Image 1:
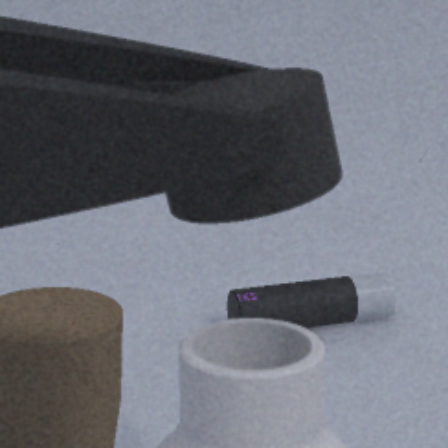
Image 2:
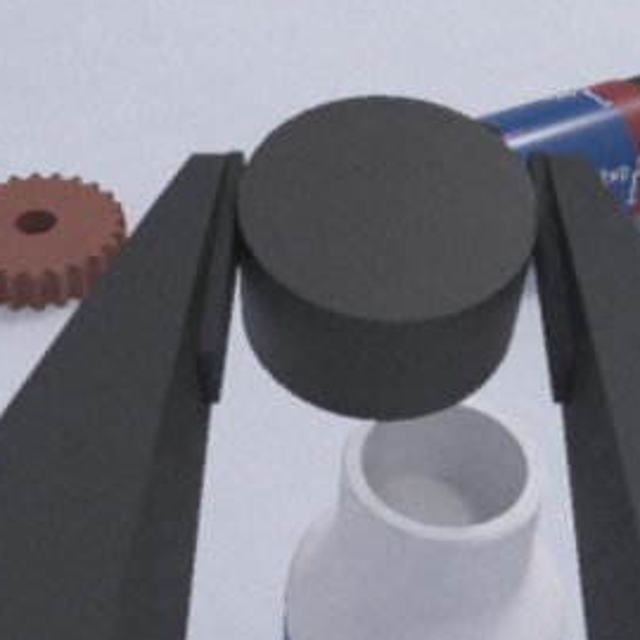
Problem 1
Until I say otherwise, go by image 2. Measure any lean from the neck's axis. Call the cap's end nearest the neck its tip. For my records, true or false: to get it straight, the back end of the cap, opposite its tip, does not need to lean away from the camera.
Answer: False

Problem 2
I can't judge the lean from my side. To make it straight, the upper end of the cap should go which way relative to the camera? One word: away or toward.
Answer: away

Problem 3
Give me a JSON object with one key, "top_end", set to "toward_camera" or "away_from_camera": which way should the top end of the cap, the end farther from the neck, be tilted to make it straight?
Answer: {"top_end": "away_from_camera"}

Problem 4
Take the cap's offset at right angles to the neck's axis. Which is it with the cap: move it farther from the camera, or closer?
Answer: Move it farther from the camera, 1.4 mm.

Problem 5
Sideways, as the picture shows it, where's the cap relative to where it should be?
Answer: Too far left

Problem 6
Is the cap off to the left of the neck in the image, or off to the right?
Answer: It's off to the left.
